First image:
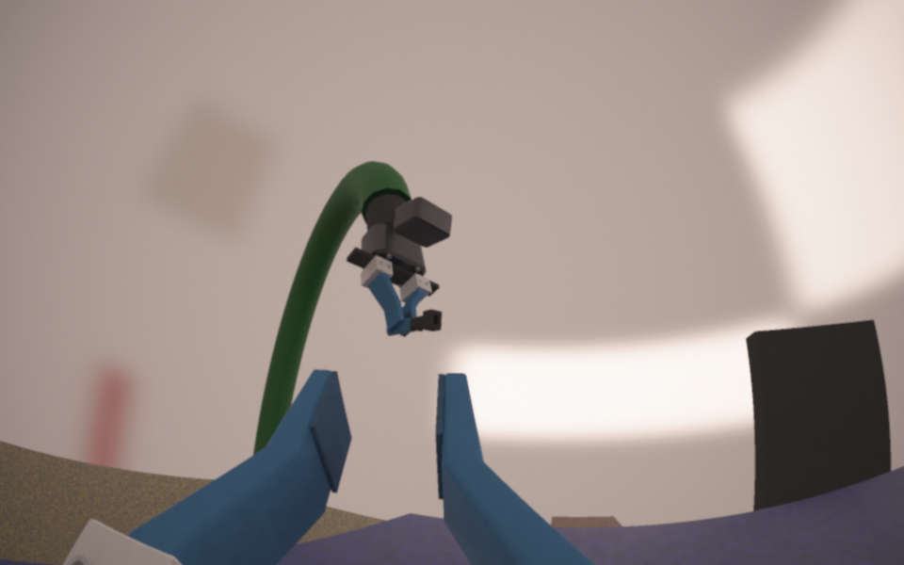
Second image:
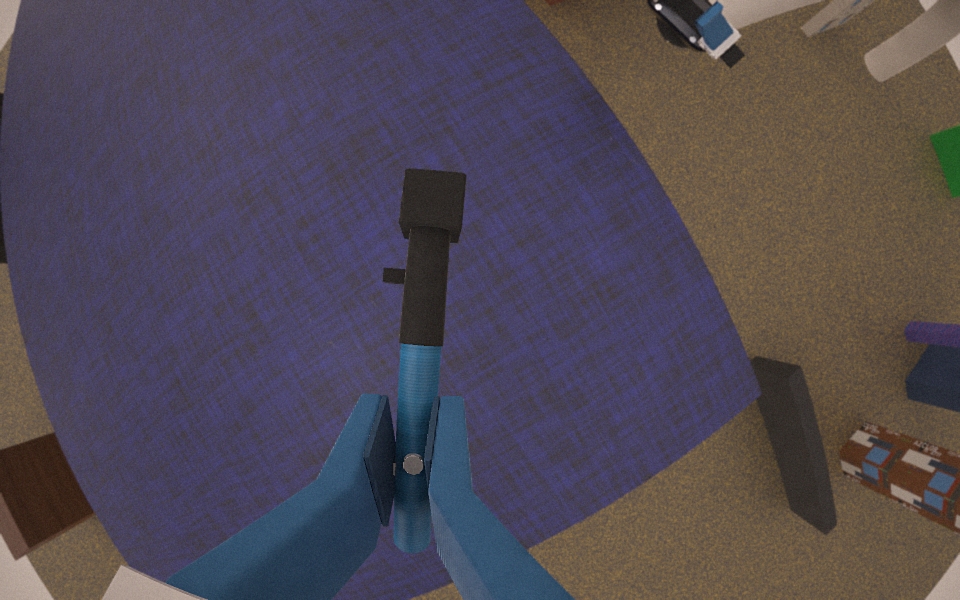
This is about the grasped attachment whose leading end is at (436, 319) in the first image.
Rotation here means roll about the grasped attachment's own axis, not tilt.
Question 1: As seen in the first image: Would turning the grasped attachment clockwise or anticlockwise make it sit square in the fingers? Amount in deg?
Clockwise, 7 deg
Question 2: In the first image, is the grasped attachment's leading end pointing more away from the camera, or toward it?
Toward
